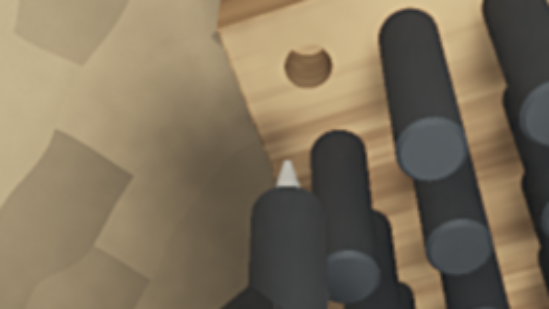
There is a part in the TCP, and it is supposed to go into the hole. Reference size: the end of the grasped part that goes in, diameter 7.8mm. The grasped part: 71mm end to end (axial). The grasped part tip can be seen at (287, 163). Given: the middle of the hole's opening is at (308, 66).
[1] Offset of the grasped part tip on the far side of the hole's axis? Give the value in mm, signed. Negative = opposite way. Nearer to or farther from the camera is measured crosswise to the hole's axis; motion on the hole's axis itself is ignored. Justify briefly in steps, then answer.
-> Tip at (287, 163), hole at (308, 66)
Gap along the axis ≈ 40.5 mm
Pushed straight in, it lands at (287, 73)
Its miss has a component of 6.3 px away from the camera
Scale that way ≈ 4.02 px/mm
Offset = 6.3 / 4.02 = 1.6 mm
Answer: 1.6
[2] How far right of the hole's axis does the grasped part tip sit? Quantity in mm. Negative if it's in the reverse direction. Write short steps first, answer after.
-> Tip at (287, 163), hole at (308, 66)
Gap along the axis ≈ 40.5 mm
Pushed straight in, it lands at (287, 73)
Its miss has a component of 20.8 px left
Scale that way ≈ 4.32 px/mm
Offset = 20.8 / 4.32 = 4.8 mm
Answer: -4.8
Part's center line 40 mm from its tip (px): (287, 283)
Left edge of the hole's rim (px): (284, 67)
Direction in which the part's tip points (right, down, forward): [0.00, -0.65, 0.76]
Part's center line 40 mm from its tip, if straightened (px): (287, 282)
